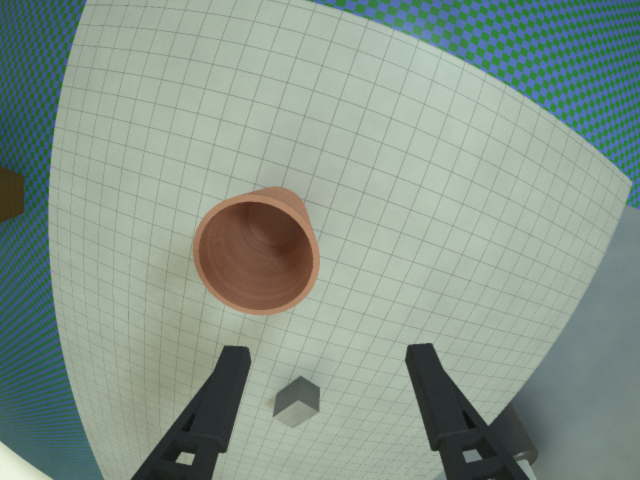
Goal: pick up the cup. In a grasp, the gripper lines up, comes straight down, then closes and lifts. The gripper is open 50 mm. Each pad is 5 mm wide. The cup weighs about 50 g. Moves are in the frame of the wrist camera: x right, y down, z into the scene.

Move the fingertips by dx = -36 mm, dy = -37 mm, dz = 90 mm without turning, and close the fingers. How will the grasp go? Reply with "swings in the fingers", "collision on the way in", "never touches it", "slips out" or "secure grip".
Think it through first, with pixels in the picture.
Open fingertips: (223, 239) and (305, 238)
Their height above the table: 53 mm
Way in: a finger hits the cup at (196, 249).
Answer: collision on the way in

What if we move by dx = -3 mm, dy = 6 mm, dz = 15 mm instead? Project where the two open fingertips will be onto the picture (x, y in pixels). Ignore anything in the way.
(252, 355) and (387, 354)
